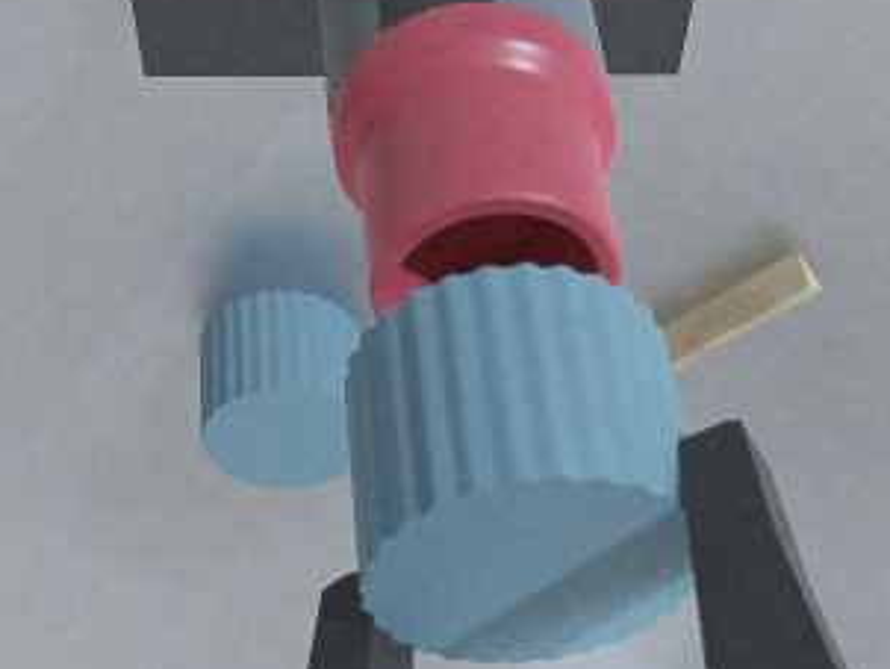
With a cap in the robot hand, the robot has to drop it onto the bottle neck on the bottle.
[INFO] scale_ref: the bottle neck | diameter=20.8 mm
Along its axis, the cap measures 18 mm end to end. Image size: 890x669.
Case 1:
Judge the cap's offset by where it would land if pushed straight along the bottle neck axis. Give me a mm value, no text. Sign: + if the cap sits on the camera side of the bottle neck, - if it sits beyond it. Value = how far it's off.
0.8
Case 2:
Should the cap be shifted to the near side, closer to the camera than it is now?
No
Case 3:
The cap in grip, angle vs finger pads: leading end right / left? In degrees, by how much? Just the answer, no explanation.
0 deg
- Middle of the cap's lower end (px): [507, 378]
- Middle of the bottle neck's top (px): [497, 290]
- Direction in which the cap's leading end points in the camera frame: [-0.13, -0.86, 0.50]
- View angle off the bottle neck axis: 48 deg
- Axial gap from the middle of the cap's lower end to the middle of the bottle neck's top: 9.9 mm
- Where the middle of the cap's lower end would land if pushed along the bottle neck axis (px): [493, 283]
